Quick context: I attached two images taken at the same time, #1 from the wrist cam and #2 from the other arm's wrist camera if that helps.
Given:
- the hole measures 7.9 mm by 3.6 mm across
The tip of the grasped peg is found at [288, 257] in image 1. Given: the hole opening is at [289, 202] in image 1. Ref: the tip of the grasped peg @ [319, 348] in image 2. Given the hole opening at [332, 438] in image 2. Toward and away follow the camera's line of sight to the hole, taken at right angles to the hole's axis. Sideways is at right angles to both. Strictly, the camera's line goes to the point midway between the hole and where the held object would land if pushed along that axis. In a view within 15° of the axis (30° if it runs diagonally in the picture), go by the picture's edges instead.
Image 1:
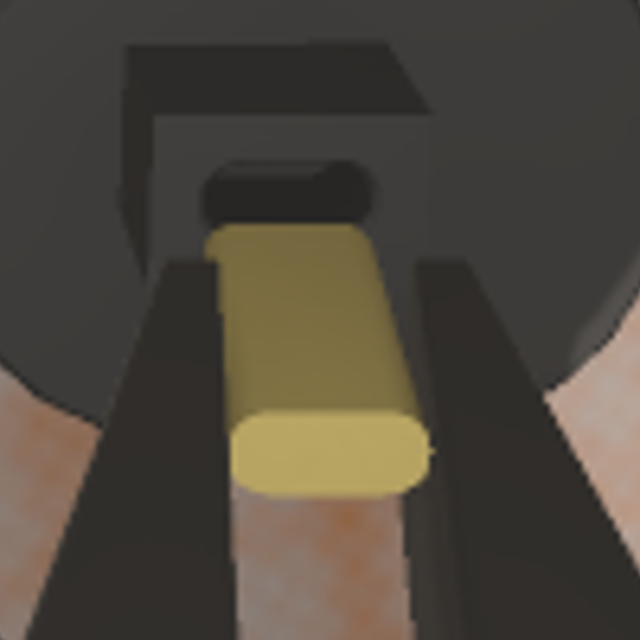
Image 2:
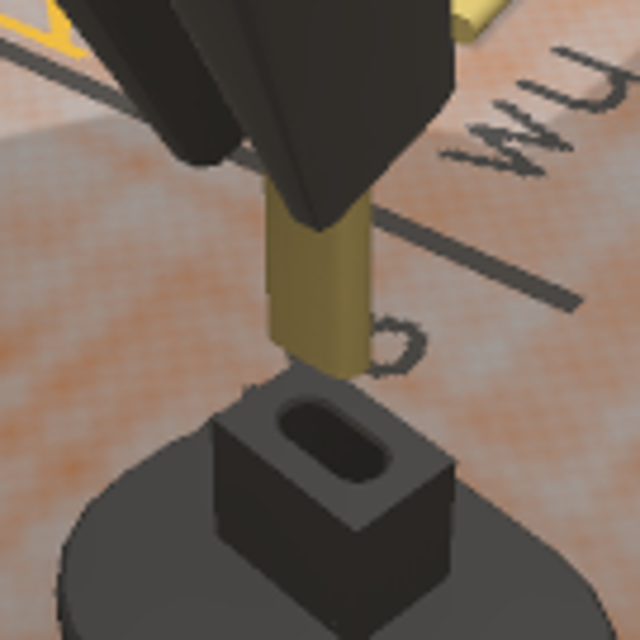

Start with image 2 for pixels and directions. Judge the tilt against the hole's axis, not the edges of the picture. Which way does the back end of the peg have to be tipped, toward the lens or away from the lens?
Toward the lens
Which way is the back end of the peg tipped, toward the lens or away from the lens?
Away from the lens
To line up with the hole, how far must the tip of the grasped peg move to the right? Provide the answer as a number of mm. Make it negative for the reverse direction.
1
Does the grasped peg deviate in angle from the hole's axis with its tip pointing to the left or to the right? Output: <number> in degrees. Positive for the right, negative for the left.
1
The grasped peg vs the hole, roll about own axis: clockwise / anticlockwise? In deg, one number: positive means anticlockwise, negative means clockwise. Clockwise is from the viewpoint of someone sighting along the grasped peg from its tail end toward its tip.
1
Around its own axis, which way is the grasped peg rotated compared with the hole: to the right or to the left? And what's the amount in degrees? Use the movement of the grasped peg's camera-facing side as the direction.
1 degree right
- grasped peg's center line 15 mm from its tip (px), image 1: [310, 362]
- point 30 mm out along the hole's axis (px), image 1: [423, 478]
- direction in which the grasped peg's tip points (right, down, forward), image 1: [0.00, -0.23, 0.97]
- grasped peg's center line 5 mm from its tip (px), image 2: [318, 277]
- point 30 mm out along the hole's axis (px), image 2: [339, 37]
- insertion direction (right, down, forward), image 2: [0.00, 0.79, 0.61]
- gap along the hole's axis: 7 mm
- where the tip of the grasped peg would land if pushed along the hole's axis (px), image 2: [318, 428]
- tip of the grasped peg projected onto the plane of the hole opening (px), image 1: [263, 204]
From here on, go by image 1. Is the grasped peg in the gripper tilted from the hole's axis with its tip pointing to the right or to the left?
right
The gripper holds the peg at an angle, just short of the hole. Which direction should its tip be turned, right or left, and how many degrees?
Left, 4 degrees
